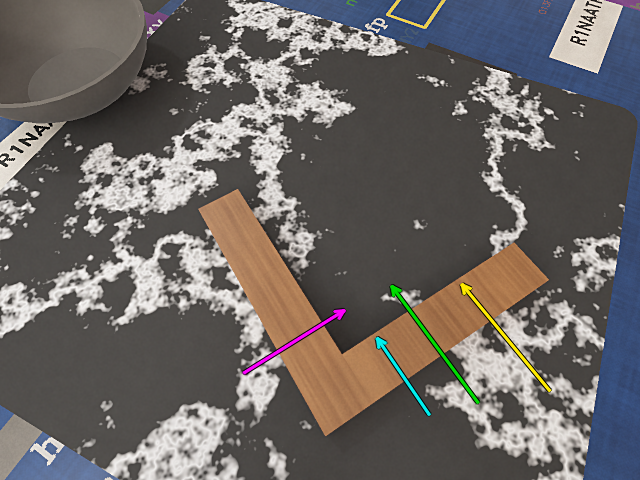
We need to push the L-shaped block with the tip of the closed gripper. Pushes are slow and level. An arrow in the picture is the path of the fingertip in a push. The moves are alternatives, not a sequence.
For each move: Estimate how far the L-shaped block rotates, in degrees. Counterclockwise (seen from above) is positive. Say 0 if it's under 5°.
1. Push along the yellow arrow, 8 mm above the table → 15
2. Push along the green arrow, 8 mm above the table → 17
